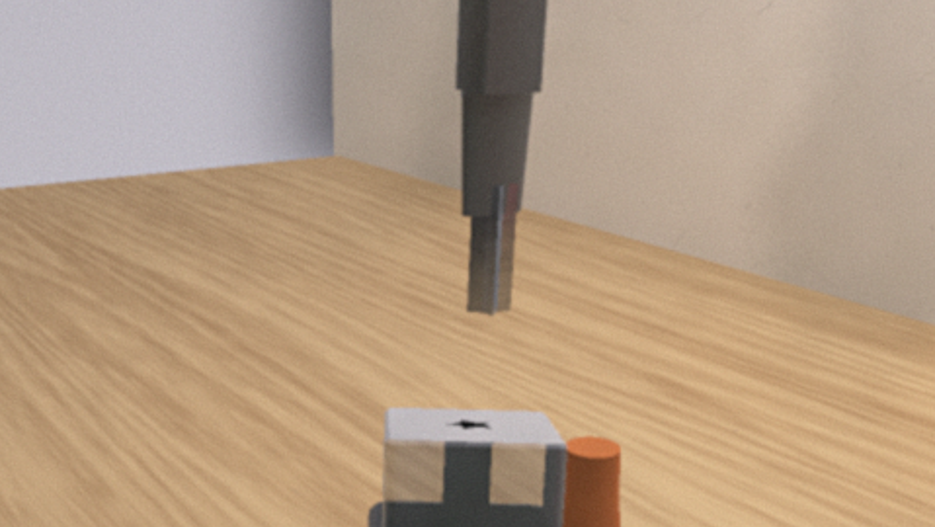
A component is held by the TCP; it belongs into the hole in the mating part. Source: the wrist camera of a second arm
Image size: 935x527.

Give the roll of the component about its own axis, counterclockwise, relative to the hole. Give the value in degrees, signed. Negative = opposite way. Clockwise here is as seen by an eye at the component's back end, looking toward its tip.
29

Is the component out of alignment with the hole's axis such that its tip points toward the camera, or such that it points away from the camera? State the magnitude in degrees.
Away, 11°
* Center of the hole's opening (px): (471, 424)
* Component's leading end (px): (486, 309)
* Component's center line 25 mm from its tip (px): (500, 51)
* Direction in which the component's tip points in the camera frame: [-0.02, 0.92, 0.40]
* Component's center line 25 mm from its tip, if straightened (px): (498, 51)
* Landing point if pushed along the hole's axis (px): (481, 425)
